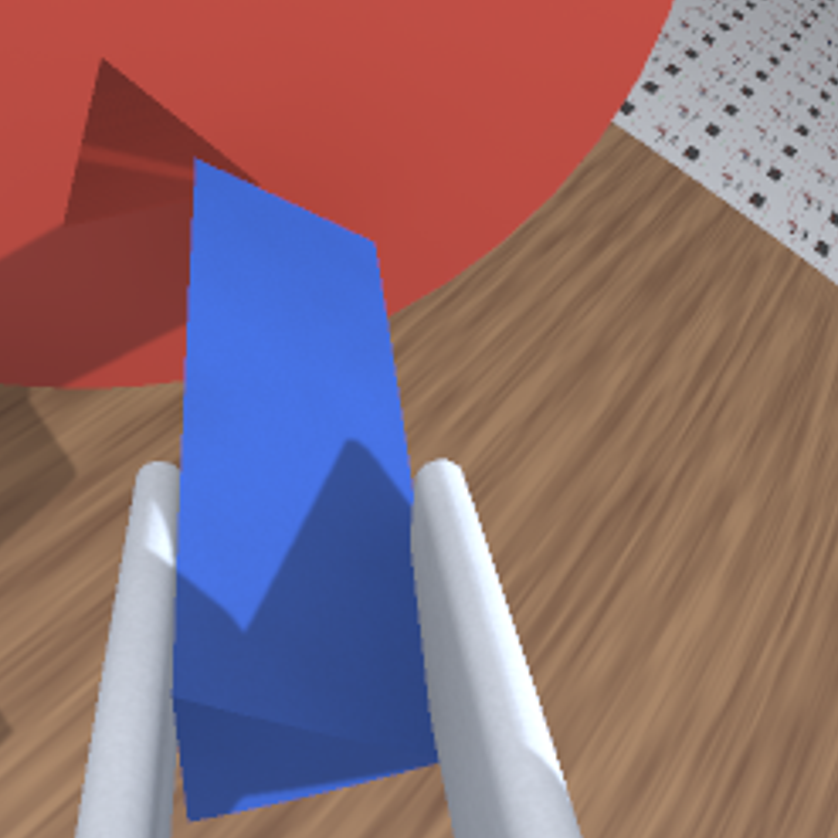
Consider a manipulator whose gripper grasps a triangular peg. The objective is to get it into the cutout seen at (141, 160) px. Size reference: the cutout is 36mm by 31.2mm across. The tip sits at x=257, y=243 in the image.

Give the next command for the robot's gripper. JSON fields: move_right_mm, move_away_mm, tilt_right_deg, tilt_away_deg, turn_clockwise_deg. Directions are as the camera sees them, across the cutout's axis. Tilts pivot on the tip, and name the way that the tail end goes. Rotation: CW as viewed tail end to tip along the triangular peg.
{"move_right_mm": -20.0, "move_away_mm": -14.0, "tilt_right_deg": 0, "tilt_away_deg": 3, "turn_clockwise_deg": 16}
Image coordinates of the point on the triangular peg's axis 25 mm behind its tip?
x=260, y=343
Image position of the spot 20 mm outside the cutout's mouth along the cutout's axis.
x=133, y=238
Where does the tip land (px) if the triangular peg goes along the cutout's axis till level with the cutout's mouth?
x=257, y=227
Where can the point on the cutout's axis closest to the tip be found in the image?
x=140, y=174
